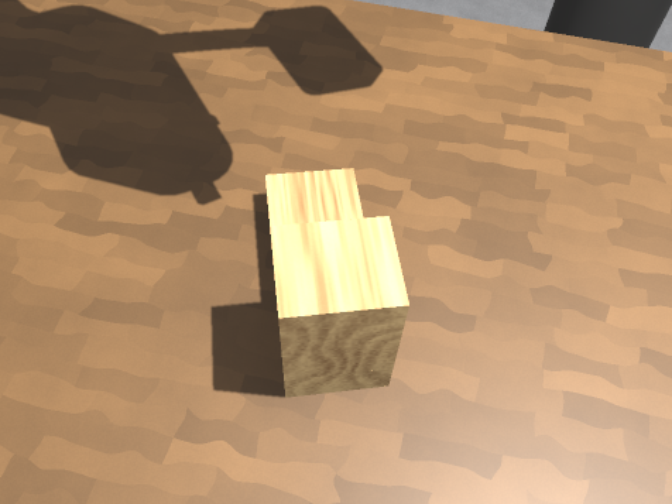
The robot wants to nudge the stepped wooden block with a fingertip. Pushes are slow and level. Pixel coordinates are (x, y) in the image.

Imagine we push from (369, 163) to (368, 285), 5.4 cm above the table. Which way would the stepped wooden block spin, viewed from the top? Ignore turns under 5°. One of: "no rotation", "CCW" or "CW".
CW
